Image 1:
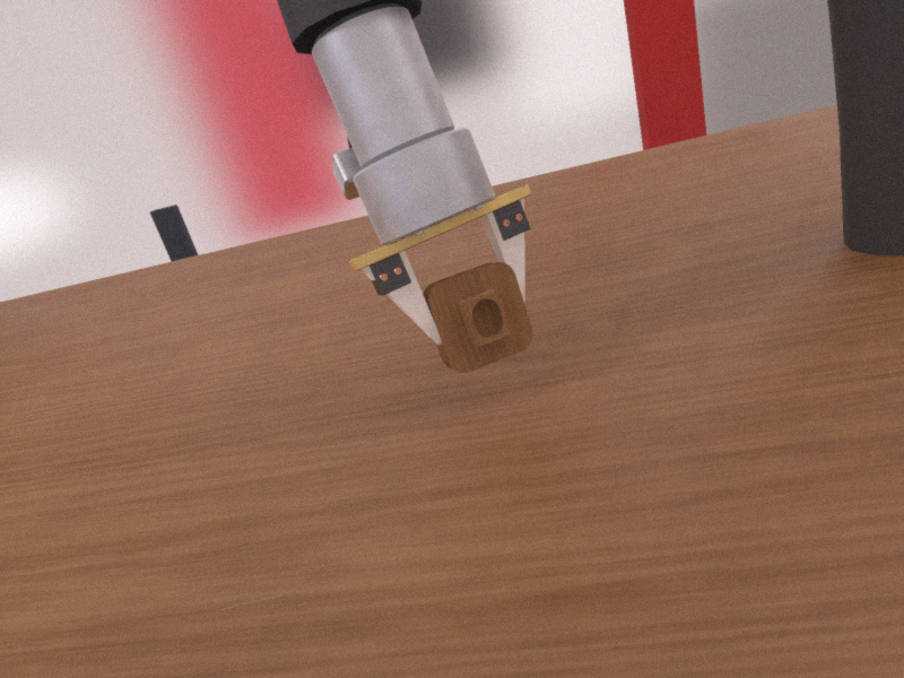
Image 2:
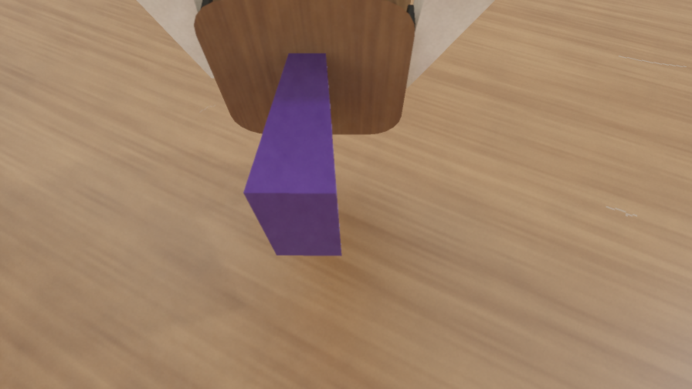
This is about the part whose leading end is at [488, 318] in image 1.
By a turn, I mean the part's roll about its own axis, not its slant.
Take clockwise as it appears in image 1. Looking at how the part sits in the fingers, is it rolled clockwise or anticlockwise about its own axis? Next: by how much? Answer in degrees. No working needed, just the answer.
5° clockwise
